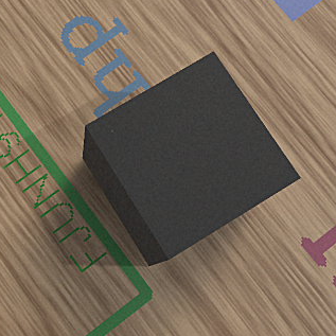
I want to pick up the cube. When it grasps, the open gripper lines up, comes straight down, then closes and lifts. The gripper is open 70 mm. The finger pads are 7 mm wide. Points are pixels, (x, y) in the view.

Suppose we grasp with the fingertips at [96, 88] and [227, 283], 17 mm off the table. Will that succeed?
Yes.
